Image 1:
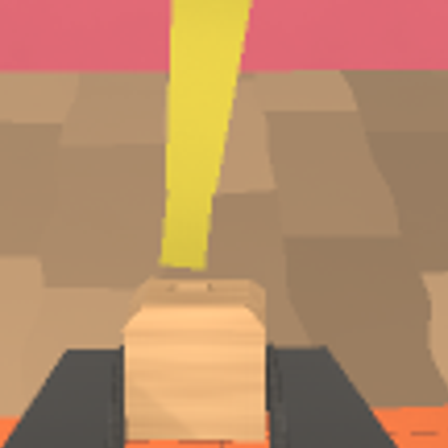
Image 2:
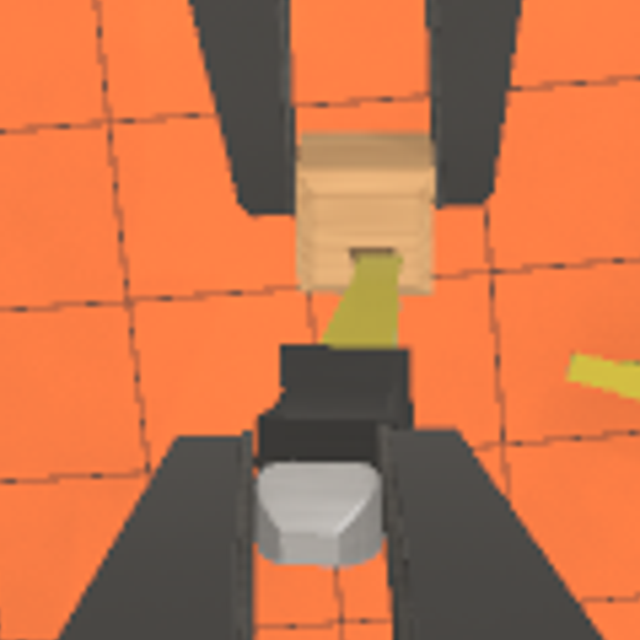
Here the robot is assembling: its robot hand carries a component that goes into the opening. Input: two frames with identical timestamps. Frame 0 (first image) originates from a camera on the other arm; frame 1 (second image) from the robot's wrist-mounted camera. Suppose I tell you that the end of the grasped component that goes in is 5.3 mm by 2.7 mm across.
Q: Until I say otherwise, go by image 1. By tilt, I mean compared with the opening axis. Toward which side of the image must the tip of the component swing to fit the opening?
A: Right
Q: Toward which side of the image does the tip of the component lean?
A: Left
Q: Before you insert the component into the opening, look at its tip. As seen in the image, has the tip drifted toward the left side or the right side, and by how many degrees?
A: The left side, 6 degrees
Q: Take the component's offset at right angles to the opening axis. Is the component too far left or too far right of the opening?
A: left
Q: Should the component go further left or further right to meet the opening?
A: right
